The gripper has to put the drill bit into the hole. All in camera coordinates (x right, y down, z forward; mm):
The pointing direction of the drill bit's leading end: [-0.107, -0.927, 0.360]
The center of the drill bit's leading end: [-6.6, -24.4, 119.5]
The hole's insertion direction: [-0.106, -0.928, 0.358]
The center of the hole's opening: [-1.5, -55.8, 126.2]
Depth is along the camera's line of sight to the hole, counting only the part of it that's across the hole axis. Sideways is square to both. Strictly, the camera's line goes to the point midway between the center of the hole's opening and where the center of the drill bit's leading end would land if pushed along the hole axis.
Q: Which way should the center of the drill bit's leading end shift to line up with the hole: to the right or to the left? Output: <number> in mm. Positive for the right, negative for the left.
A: 8.7

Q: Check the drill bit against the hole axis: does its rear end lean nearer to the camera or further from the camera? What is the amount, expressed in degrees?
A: Nearer, 0.1°

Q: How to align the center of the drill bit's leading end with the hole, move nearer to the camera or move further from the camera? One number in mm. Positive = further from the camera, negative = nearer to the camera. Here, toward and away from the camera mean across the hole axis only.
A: -4.6
